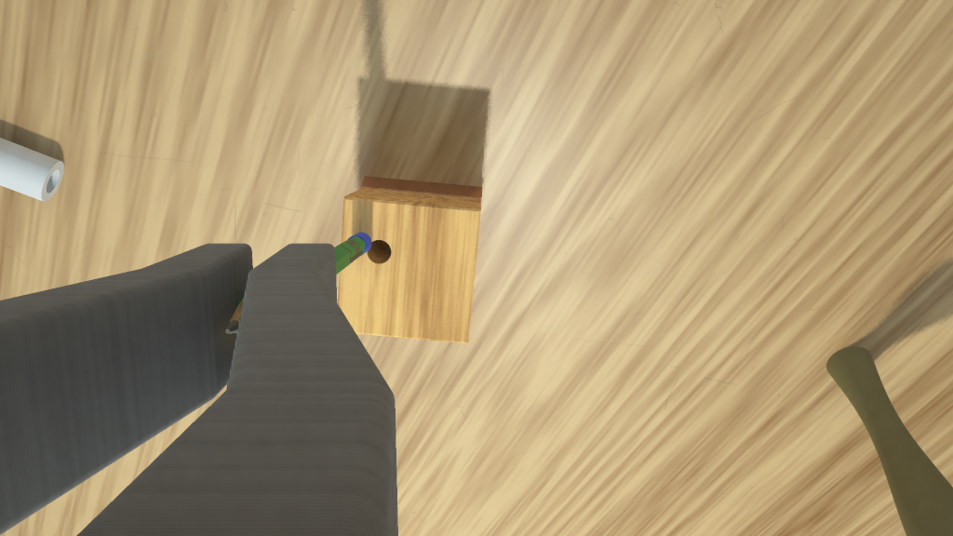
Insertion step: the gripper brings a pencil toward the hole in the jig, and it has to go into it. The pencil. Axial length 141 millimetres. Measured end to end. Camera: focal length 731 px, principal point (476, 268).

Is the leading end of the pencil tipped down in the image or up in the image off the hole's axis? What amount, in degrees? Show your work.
Leading end at (362, 242)
50 mm back along its center line: (335, 259)
If it were straight, that would be at (334, 268)
The difference has a component of 8.9 px up in the image
At about 3.51 px/mm, that's 8.9 / 3.51 = 2.5 mm
Its tail end leans asin(2.5 / 50) = 3° that way, so its leading end points down in the image
Answer: Down, 3°
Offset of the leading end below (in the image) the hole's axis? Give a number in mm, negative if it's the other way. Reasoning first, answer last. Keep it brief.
Leading end at (362, 242), hole at (379, 251)
Gap along the axis ≈ 0.3 mm
Pushed straight in, it lands at (362, 242)
Its miss has a component of 9.8 px up in the image
Scale that way ≈ 2.84 px/mm
Offset = 9.8 / 2.84 = 3.5 mm
Answer: -3.5
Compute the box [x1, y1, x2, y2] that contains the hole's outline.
[367, 239, 391, 263]
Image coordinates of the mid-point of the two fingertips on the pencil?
(271, 300)
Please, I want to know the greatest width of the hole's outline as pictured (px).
24 px
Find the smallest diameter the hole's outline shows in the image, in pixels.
24 px
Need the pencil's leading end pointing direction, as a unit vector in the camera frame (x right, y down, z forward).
[-0.01, -0.13, 0.99]
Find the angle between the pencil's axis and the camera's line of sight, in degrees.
10°
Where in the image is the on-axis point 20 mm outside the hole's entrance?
(371, 261)
